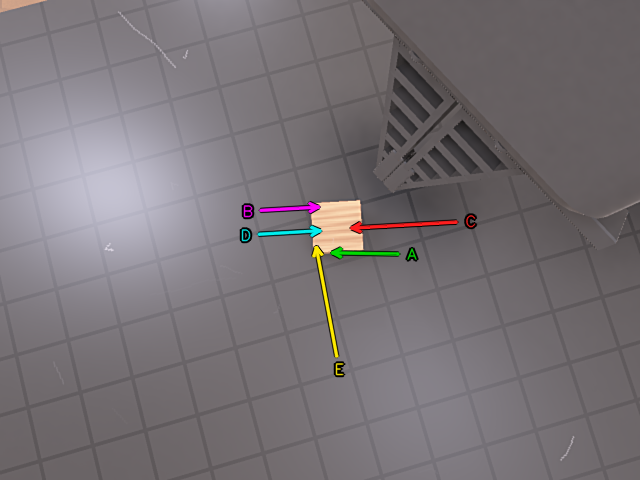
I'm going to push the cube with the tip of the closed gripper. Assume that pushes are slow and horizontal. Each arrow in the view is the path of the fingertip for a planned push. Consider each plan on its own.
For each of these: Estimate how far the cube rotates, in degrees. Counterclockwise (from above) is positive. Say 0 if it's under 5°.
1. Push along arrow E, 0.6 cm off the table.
-52
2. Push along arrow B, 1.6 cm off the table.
-43
